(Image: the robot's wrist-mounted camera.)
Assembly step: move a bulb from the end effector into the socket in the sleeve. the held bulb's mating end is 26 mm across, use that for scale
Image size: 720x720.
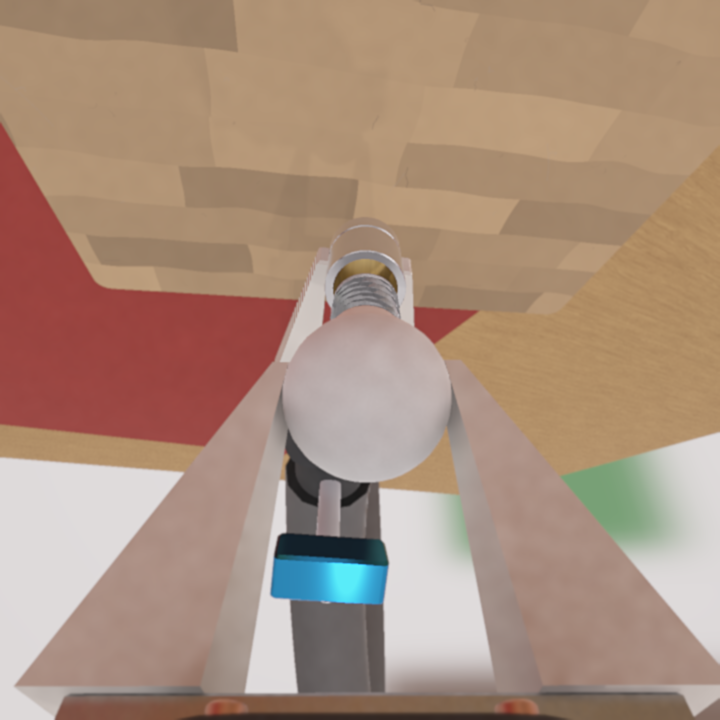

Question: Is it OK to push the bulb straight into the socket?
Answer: Yes. It's lined up and straight, so slide it straight in.
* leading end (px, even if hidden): [365, 301]
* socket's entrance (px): [365, 289]
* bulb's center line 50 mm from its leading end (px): [366, 383]
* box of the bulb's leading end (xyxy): [335, 274, 395, 327]
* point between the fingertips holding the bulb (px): [366, 375]
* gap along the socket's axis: 10.3 mm
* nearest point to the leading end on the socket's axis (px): [365, 301]
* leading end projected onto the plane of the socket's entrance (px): [365, 289]
